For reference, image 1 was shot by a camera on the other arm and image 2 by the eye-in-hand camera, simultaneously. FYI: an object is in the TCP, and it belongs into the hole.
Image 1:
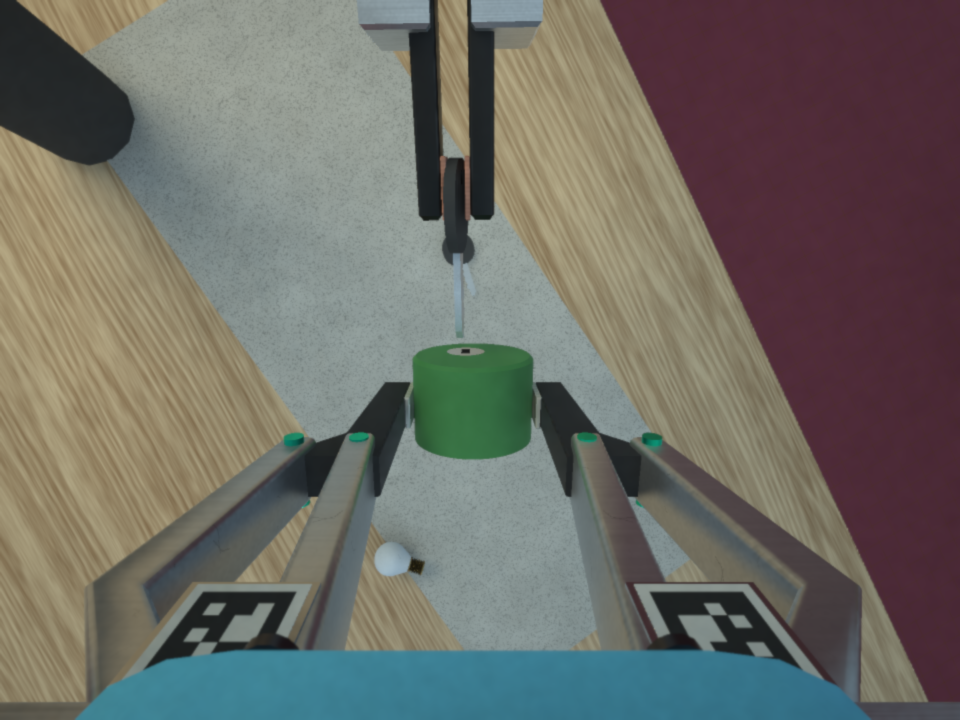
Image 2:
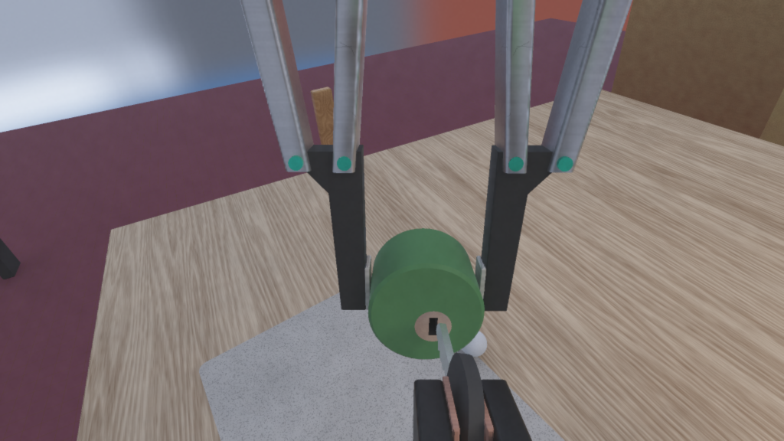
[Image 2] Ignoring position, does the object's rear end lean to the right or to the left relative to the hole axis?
Right
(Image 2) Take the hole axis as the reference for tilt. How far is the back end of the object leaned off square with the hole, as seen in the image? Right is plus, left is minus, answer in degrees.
2°
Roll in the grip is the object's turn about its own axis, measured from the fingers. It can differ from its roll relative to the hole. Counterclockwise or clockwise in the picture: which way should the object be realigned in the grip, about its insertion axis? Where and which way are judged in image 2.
counterclockwise
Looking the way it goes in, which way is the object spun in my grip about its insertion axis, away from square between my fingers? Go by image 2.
Clockwise
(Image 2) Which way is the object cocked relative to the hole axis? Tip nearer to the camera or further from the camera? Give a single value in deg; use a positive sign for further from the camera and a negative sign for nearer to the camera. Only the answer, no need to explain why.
9
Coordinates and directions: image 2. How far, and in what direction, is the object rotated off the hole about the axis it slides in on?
7 degrees clockwise
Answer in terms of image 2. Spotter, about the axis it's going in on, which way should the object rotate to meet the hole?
Counterclockwise
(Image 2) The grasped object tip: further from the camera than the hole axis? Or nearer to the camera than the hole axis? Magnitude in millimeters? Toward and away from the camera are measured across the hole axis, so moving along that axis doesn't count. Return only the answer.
Nearer, 3.6 mm
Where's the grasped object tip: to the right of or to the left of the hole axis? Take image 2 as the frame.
Right
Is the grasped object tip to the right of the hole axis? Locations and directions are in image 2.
Yes
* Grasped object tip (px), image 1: [460, 336]
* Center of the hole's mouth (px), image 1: [465, 351]
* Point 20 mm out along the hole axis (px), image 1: [465, 291]
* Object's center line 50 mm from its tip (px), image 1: [456, 170]
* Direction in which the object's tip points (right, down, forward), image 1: [0.02, 0.92, 0.39]
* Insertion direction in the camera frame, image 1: [0.00, 0.97, 0.24]
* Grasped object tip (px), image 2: [439, 327]
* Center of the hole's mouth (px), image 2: [433, 326]
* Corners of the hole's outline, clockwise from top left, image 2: [429, 317], [437, 317], [436, 335], [428, 335]
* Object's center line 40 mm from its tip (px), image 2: [460, 416]
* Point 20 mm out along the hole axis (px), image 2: [438, 369]
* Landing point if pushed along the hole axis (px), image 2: [438, 317]
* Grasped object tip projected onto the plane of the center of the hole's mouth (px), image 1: [460, 354]
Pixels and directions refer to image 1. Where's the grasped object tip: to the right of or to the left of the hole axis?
Left
